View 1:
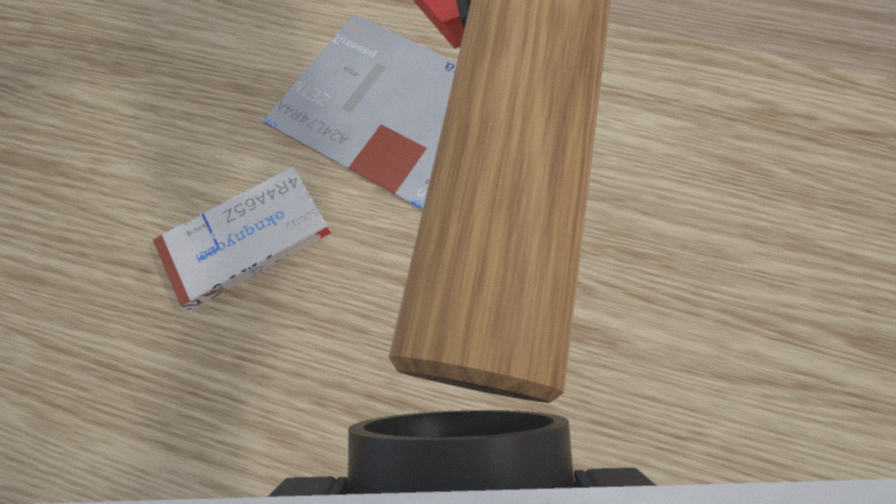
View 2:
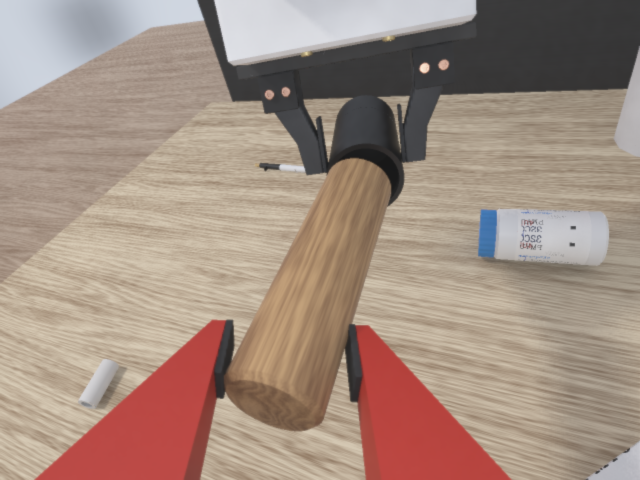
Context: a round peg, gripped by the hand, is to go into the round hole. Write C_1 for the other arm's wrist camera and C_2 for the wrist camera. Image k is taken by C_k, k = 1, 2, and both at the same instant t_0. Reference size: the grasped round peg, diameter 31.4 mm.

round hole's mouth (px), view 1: x=458, y=421
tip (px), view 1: x=472, y=387
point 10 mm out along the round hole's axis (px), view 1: x=456, y=363
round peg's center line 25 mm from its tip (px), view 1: x=495, y=254
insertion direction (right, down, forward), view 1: [0.04, 0.97, -0.23]
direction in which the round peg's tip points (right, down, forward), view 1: [-0.20, 0.93, -0.31]
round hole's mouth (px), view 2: x=364, y=180
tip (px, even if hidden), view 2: x=358, y=185
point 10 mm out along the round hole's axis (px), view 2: x=364, y=190
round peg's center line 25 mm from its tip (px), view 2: x=345, y=217
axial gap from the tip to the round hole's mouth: 5.9 mm
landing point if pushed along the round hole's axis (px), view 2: x=359, y=179
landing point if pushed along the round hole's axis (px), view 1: x=474, y=421

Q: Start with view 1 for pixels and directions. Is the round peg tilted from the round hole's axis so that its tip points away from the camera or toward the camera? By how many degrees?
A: 5.6 deg toward

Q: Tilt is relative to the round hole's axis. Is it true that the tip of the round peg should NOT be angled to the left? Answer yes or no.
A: yes

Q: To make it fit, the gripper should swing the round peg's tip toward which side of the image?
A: Right

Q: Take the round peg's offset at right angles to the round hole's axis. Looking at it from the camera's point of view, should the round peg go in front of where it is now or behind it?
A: behind

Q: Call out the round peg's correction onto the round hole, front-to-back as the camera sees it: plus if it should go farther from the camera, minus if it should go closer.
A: +0.8 mm

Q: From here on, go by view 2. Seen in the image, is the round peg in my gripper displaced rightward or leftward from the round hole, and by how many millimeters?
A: Leftward, 2.8 mm
